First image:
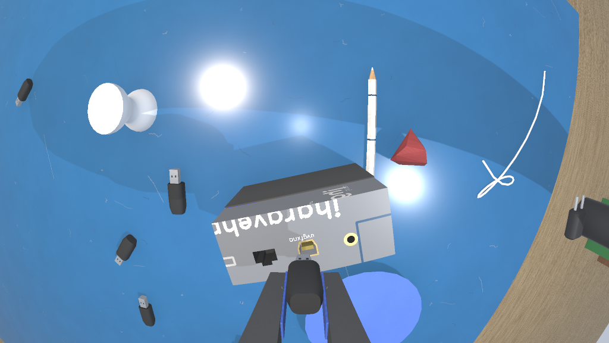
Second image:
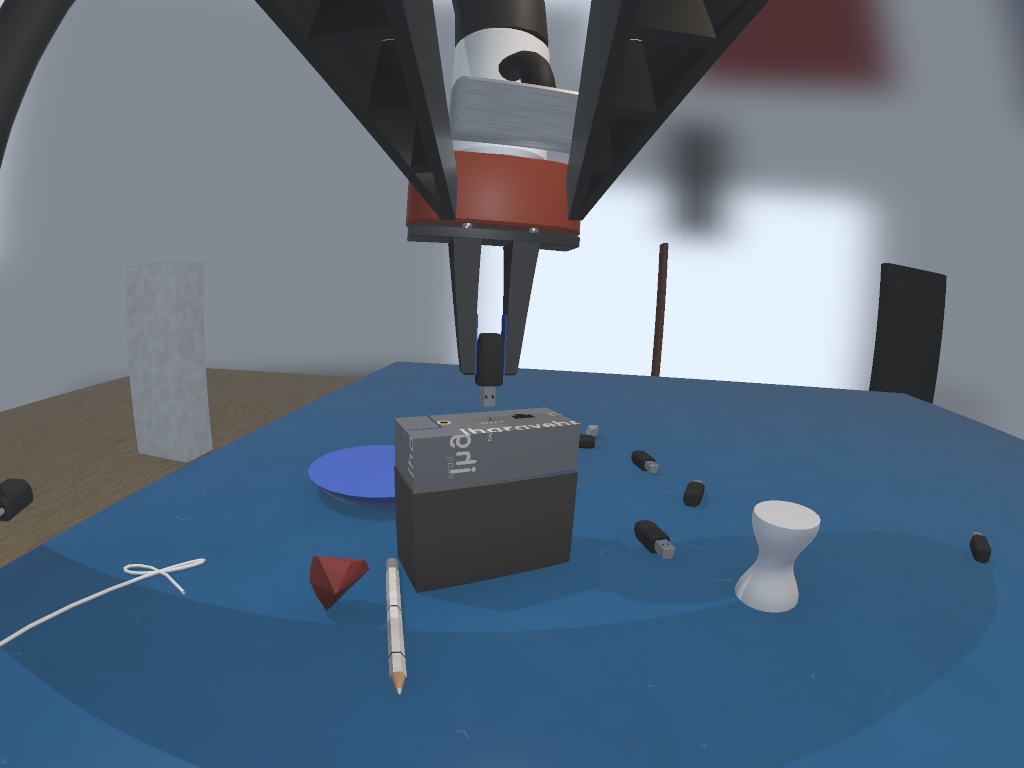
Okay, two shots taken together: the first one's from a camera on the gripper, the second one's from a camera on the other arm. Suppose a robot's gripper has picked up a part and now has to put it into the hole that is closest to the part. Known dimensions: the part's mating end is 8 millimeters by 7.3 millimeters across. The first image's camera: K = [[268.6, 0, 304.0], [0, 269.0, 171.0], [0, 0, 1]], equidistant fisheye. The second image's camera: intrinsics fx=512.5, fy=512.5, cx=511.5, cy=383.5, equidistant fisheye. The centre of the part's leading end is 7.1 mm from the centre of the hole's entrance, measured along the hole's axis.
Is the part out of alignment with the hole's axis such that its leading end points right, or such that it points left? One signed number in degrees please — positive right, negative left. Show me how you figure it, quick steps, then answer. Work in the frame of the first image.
Leading end at (303, 260)
30 mm back along its center line: (304, 292)
If it were straight, that would be at (304, 295)
The difference has a component of 0.8 px right
At about 2.52 px/mm, that's 0.8 / 2.52 = 0.3 mm
Its tail end leans asin(0.3 / 30) = 1° that way, so its leading end points left
Answer: -1

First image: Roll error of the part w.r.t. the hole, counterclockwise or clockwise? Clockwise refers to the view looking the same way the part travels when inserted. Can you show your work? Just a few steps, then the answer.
Across its leading end, its midline runs from (295, 260) to (311, 260)
Matched to the hole, that would run from (295, 262) to (311, 258)
So it's rolled about 12° clockwise
Answer: Clockwise

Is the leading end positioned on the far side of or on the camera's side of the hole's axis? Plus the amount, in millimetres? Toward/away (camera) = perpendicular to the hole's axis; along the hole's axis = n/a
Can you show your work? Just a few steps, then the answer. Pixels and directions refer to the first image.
The first image: leading end at (303, 260), hole at (307, 248)
The second image: leading end at (487, 405), hole at (484, 419)
Let g be the gap along the axis, d the offset away from the first image's camera, and s the offset to the right in the first image
s ≈ -2.3 mm
In the first image it looks 5.9 mm out along the axis: 0.44 g + 0.9 d + 0.02 s = 5.9
In the second image it looks 7.8 mm out along the axis: 0.97 g + 0.25 d - 0.06 s = 7.8
Solving: g = 7.1 mm, d = 3.1 mm
Answer: Far side, 3.1 mm

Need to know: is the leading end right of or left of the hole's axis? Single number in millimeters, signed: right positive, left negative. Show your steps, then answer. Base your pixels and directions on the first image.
Leading end at (303, 260), hole at (307, 248)
Gap along the axis ≈ 7.1 mm
Pushed straight in, it lands at (303, 254)
Its miss has a component of 4.5 px left
Scale that way ≈ 1.92 px/mm
Offset = 4.5 / 1.92 = 2.3 mm
Answer: -2.3

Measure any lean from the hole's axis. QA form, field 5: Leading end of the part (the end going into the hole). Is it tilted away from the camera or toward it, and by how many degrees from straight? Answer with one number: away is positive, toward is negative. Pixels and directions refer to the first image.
3°

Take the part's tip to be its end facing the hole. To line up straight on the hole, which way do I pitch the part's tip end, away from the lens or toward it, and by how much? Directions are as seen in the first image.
Toward the lens, 3°
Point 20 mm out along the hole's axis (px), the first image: (308, 267)
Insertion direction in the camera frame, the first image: [-0.01, -0.17, 0.99]
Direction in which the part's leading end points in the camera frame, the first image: [-0.02, -0.11, 0.99]
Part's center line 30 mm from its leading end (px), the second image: (489, 350)
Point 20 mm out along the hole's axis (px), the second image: (485, 382)
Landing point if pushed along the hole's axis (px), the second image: (487, 417)

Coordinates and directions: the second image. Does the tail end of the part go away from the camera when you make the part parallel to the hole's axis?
Yes

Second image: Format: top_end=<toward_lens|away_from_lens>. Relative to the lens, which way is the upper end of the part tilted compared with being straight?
top_end=toward_lens
